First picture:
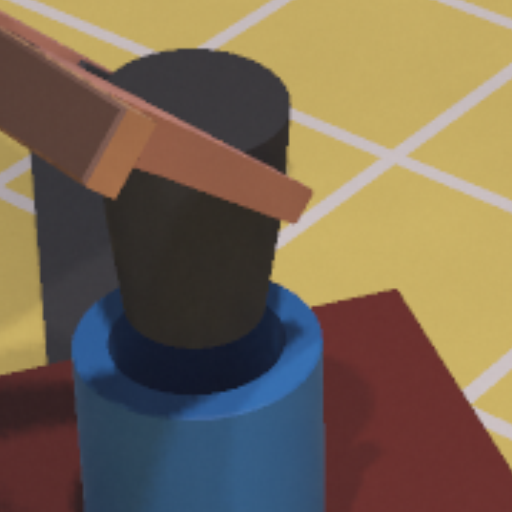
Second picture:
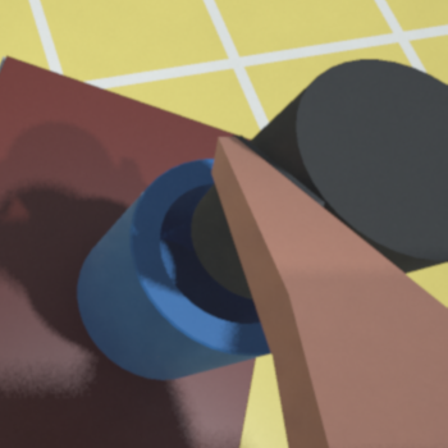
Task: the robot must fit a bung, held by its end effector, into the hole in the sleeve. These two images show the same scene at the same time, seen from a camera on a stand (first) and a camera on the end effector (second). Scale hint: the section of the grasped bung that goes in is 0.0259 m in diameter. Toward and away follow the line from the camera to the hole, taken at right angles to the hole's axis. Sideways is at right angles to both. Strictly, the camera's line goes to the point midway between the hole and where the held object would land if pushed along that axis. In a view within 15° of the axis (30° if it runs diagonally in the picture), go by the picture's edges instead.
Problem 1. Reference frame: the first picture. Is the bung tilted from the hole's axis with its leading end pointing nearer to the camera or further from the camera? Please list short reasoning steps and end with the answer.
If it were straight, the bung would be seen about 53° from end-on
It's seen about 51° from end-on
Its rear end leans 53 - 51 = 2° nearer to the camera, so its leading end points further from the camera
So: further
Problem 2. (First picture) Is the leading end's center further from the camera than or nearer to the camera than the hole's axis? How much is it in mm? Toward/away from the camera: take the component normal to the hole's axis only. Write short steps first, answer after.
The first picture: leading end at (194, 303), hole at (197, 339)
The second picture: leading end at (250, 240), hole at (232, 250)
Let g be the gap along the axis, d the offset away from the first picture's camera, and s the offset to the right in the first picture
s ≈ -0.1 mm
In the first picture it looks 5.5 mm out along the axis: 0.8 g + 0.61 d = 5.5
In the second picture it looks 0.1 mm across the axis (down is positive): -0.92 d - 0.39 s = 0.1
Solving: g = 6.9 mm, d = -0.1 mm
So: 0.1 mm nearer
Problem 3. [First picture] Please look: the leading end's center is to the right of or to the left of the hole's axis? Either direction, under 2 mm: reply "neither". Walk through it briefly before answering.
Leading end at (194, 303), hole at (197, 339)
Gap along the axis ≈ 7.0 mm
Pushed straight in, it lands at (196, 340)
Its miss has a component of 0.8 px to the left
Scale that way ≈ 6.65 px/mm
Offset = 0.8 / 6.65 = 0.1 mm
So: neither
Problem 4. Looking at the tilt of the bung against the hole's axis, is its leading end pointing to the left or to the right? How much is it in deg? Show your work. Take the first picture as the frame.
Leading end at (194, 303)
30 mm back along its center line: (193, 139)
If it were straight, that would be at (186, 134)
The difference has a component of 7.4 px to the right
At about 7.03 px/mm, that's 7.4 / 7.03 = 1.1 mm
Its rear end leans asin(1.1 / 30) = 2° that way, so its leading end points to the left
So: 2 degrees left
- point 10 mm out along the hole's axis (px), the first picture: (194, 286)
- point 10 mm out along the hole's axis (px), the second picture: (258, 234)
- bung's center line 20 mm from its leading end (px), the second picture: (321, 199)
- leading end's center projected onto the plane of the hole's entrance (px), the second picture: (232, 251)
